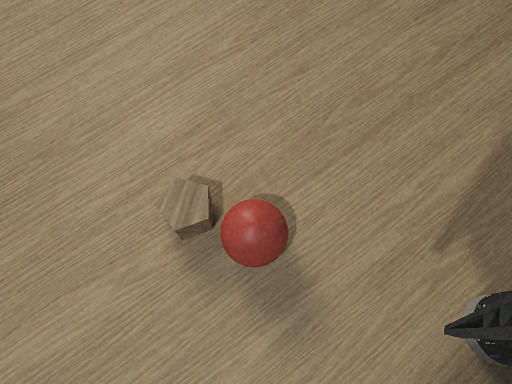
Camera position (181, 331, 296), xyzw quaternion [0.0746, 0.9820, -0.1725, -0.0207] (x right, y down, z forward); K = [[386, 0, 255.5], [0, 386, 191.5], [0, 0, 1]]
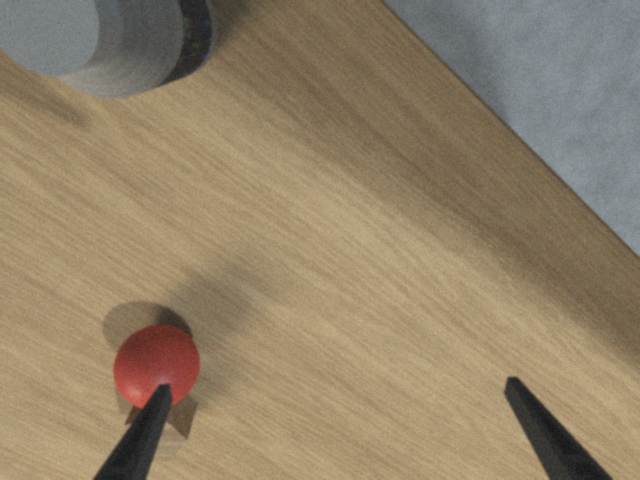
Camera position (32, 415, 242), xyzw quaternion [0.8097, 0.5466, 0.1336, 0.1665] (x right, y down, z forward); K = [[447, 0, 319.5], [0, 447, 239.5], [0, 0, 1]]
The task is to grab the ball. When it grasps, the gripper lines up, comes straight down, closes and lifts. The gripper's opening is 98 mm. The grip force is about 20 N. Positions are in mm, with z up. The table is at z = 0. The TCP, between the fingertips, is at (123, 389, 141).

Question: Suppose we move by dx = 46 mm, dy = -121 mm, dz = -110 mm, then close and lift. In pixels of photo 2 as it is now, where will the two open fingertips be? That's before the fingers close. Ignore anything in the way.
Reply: (77, 374) and (244, 370)

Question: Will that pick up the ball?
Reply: Yes
